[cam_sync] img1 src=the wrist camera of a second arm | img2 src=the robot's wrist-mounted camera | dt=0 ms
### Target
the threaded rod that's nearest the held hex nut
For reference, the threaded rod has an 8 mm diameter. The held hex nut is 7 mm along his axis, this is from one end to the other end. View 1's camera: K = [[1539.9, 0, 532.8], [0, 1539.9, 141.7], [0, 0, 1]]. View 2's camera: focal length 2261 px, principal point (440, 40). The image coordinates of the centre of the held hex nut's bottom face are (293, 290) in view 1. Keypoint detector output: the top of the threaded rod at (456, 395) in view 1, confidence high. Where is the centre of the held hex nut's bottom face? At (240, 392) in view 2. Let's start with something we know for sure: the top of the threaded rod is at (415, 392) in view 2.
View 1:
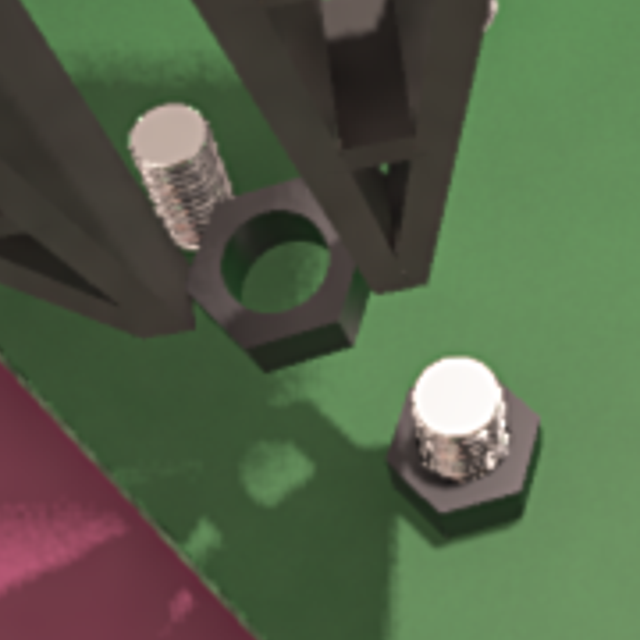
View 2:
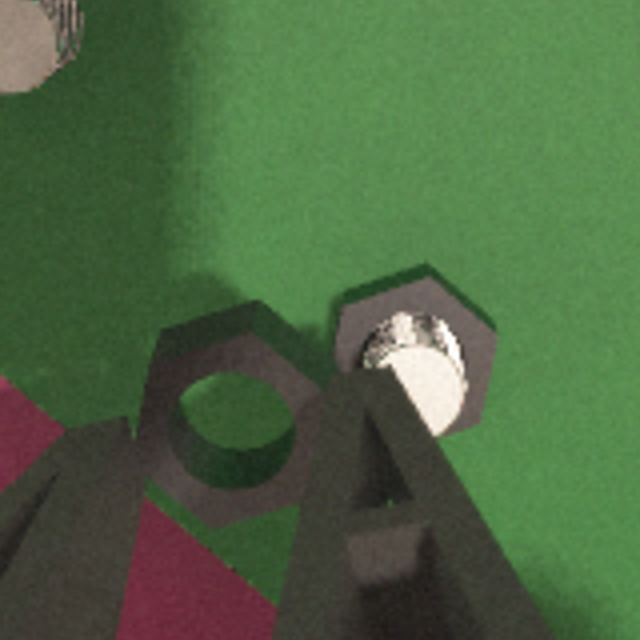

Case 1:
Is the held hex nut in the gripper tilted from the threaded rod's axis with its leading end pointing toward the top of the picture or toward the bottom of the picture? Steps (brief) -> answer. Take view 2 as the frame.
Leading end at (240, 392)
10 mm back along its center line: (227, 451)
If it were straight, that would be at (233, 429)
The difference has a component of 23.4 px toward the bottom of the picture
At about 14.7 px/mm, that's 23.4 / 14.7 = 1.6 mm
Its back end leans asin(1.6 / 10) = 9° that way, so its leading end points toward the top of the picture
=> up
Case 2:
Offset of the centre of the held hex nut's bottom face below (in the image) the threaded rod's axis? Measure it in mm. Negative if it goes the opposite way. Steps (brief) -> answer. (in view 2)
Leading end at (240, 392), threaded rod at (415, 392)
Gap along the axis ≈ 12.4 mm
Pushed straight on, it lands at (248, 354)
Its miss has a component of 39.9 px toward the top of the picture
Scale that way ≈ 12.83 px/mm
Offset = 39.9 / 12.83 = 3.1 mm
=> -3.1
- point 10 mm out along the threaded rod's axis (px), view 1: (447, 342)
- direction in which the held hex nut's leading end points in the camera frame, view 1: [0.08, 0.43, 0.90]
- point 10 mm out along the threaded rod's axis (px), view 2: (419, 425)
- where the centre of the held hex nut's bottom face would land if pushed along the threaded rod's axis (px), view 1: (316, 358)
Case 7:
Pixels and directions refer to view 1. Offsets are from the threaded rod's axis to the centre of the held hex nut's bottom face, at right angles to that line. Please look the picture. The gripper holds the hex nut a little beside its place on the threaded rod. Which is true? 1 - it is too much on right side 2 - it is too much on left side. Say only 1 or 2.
2
